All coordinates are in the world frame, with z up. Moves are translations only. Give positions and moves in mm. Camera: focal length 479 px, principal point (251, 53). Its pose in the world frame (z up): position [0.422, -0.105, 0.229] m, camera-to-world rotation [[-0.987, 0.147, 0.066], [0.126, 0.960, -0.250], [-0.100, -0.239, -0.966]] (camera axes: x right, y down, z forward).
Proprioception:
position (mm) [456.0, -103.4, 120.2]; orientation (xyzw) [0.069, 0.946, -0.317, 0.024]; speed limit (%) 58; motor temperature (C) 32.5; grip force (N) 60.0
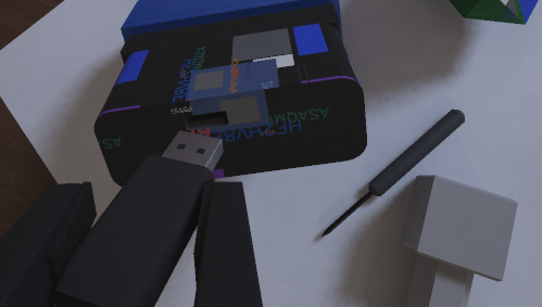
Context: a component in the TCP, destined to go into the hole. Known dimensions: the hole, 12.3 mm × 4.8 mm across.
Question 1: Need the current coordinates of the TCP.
[456.0, -103.4, 120.2]

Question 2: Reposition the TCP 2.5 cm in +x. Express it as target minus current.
[25.0, 0.0, 0.0]

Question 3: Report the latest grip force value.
60.0 N
